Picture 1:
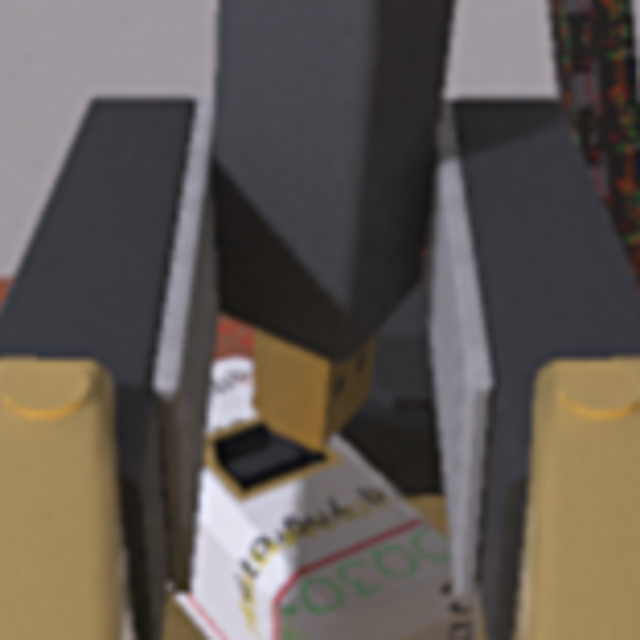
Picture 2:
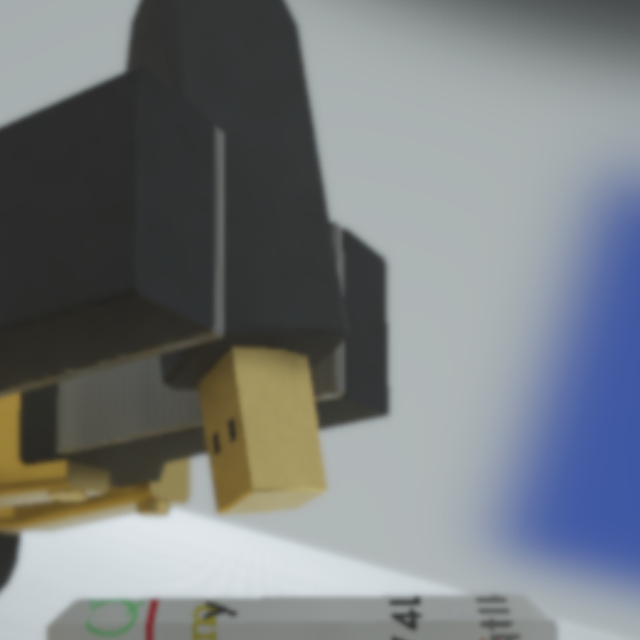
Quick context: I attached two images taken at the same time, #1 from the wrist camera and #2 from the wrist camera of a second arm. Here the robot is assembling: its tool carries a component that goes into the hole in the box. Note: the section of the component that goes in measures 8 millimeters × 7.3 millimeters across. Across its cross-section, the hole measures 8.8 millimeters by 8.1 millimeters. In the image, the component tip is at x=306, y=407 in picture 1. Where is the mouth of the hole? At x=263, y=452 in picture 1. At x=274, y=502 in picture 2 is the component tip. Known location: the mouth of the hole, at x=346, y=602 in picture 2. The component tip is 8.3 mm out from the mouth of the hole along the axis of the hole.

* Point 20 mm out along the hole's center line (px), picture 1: x=257, y=256
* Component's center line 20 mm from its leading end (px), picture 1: x=322, y=212
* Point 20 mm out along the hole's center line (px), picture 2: x=343, y=368
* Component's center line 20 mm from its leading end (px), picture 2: x=240, y=276
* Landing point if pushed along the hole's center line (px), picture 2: x=274, y=602
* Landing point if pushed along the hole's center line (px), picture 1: x=307, y=485
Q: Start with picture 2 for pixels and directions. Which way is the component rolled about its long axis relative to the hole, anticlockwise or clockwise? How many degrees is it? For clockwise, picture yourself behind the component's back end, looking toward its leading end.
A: 28° anticlockwise
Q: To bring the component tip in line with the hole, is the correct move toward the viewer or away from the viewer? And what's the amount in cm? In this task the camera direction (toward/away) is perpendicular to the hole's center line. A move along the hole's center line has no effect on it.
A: 0.07 cm away
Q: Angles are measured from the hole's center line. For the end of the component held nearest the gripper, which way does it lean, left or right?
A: left
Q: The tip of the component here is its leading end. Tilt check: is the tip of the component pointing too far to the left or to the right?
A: right
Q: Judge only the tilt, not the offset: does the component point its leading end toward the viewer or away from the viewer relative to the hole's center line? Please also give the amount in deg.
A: 1° toward
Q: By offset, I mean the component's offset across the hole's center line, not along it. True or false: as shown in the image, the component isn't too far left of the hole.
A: False
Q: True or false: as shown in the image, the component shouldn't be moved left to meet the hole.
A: True
